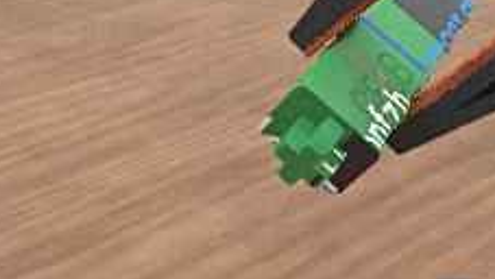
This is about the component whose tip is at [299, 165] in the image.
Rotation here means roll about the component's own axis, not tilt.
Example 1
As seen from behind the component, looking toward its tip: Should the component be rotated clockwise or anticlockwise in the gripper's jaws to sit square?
anticlockwise
